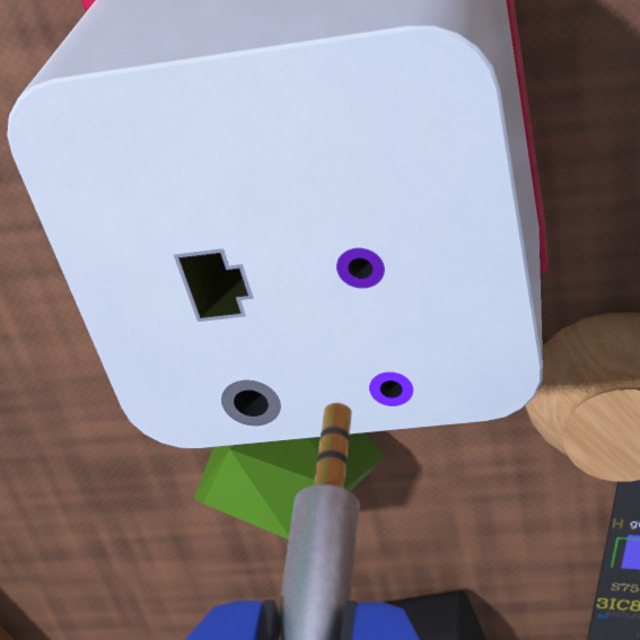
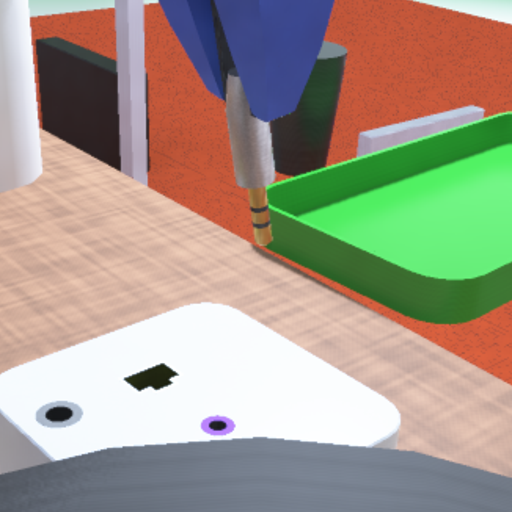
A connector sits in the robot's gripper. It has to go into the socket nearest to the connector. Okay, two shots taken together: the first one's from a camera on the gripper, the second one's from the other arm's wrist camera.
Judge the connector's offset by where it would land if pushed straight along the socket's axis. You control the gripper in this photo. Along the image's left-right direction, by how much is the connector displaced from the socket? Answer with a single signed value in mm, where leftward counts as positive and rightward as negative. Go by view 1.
-0.7 mm
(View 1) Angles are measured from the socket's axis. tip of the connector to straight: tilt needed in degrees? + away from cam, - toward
+11°
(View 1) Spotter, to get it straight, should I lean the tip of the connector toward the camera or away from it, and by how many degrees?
Away from the camera, 11°
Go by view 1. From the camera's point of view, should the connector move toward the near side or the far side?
Toward the far side.
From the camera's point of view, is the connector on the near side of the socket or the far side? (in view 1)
The near side.
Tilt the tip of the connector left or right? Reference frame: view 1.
Right
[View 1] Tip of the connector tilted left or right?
Left
